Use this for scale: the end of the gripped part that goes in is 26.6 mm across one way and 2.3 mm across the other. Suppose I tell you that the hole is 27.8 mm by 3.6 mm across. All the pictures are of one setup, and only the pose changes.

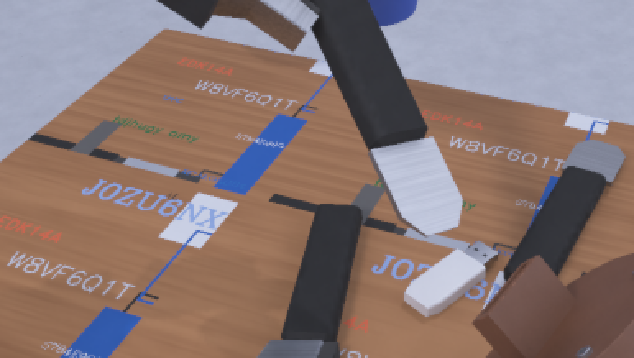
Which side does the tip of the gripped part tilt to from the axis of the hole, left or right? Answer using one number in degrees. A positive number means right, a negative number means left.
-15
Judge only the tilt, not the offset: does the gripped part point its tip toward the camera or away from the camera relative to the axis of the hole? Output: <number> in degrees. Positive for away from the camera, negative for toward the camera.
-16
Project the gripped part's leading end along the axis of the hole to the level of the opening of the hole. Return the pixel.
x=497, y=296

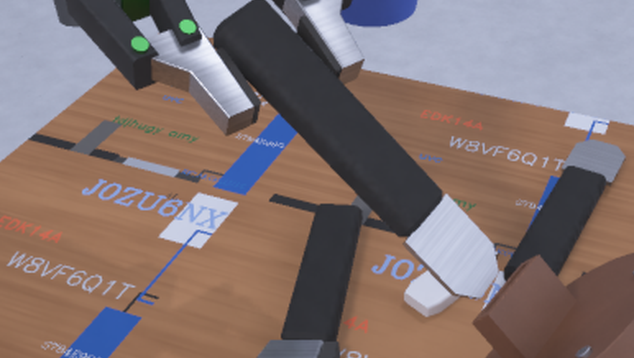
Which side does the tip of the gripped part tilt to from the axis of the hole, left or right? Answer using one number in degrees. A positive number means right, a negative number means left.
3
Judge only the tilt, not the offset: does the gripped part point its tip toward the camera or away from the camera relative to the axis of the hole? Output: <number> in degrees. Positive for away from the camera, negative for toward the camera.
3
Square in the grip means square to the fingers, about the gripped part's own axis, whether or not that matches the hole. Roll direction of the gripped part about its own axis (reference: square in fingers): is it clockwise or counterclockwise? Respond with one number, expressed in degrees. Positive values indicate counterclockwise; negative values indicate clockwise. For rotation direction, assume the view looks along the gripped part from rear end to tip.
10
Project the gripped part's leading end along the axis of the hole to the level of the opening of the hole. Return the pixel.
x=495, y=293

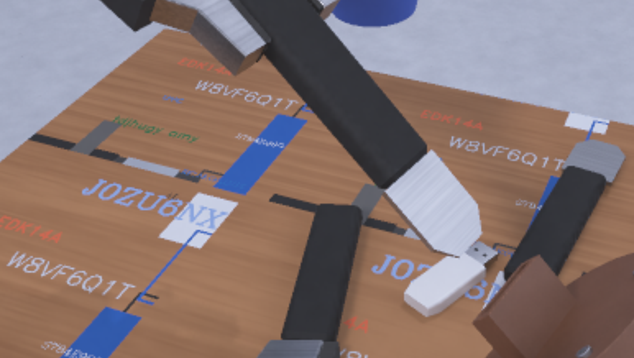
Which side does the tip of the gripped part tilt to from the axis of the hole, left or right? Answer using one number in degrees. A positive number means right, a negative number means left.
0
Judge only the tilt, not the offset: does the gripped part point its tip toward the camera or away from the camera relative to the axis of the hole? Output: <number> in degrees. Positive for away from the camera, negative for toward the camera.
0
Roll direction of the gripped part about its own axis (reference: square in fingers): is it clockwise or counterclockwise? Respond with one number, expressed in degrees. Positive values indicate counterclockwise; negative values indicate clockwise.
0
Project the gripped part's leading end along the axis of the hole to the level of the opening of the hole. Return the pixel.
x=505, y=287

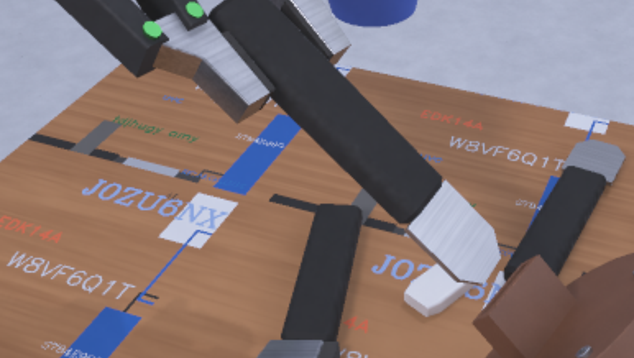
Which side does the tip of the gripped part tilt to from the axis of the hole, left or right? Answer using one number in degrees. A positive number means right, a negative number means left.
5
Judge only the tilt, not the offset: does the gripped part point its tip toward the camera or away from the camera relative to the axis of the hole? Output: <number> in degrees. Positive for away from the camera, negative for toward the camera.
4
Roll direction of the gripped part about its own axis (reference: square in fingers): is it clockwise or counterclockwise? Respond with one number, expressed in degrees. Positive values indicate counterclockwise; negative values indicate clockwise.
0
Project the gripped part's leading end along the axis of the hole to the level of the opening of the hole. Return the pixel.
x=504, y=286

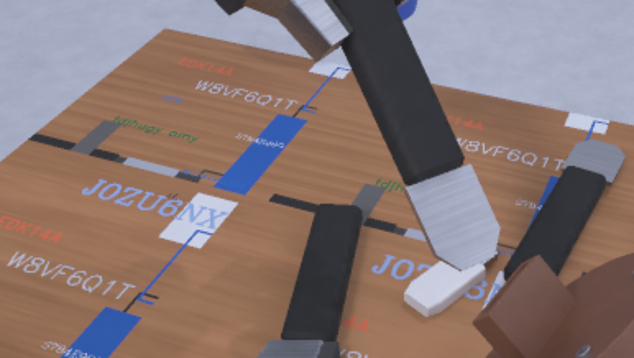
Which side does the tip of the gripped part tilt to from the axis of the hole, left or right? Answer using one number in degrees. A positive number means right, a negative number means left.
-15
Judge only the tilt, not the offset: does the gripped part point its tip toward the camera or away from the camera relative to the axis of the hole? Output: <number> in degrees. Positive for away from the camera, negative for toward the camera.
-11
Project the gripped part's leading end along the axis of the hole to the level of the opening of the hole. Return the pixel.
x=501, y=291

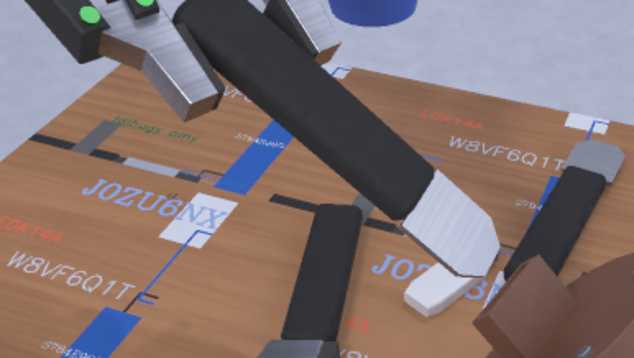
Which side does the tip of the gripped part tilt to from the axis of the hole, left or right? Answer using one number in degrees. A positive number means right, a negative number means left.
8
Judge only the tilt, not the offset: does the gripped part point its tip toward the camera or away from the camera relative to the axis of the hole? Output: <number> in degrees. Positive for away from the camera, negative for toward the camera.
7
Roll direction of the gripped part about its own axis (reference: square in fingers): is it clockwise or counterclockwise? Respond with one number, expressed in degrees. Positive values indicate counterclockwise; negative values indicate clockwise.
6
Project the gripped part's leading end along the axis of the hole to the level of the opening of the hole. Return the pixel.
x=512, y=286

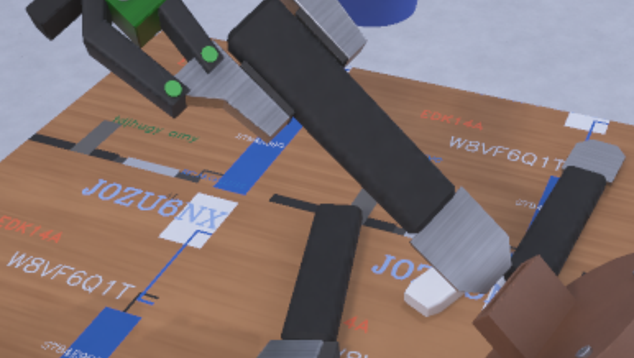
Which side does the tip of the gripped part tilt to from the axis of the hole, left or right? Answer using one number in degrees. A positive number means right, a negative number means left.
4
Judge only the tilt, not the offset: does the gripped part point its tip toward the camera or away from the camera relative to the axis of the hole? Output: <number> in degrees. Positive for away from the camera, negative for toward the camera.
3
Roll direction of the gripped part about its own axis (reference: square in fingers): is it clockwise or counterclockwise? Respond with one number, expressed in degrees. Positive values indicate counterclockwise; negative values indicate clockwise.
0
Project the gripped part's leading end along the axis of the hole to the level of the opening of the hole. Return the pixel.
x=501, y=283

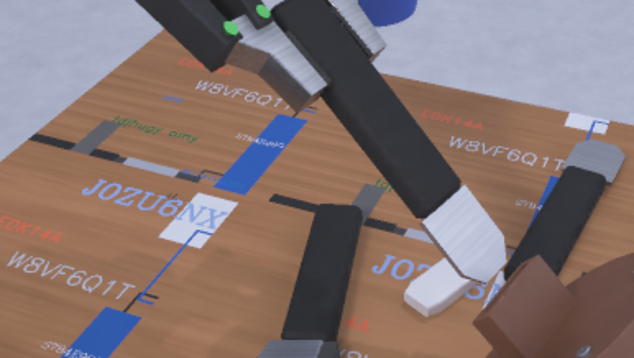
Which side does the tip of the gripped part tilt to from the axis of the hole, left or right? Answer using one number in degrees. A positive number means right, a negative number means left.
-2
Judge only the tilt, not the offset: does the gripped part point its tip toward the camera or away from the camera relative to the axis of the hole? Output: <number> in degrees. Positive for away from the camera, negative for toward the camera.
-1
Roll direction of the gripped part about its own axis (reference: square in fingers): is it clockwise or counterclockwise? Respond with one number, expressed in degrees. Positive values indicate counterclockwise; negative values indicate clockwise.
-6
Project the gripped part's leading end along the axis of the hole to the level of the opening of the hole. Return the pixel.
x=499, y=276
